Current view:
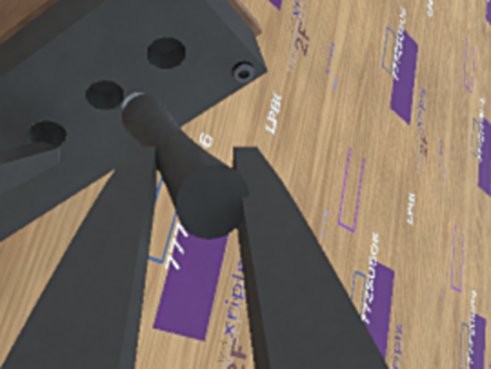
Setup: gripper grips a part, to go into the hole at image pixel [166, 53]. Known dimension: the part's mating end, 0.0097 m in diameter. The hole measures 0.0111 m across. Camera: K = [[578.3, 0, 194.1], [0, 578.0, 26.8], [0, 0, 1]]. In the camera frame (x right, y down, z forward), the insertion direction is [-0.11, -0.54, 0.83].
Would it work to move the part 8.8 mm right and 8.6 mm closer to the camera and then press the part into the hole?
No. Swing the part's rear end 9.8° left and 28.3° farther from the camera, pivoting on its leading end. Then make that move, and guide it straight in.

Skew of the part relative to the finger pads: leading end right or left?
left
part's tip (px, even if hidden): (139,109)
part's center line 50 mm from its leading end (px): (182,163)
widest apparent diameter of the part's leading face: 35 px
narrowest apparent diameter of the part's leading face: 33 px
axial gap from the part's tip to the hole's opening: 12.6 mm
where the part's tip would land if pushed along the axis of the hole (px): (137,80)
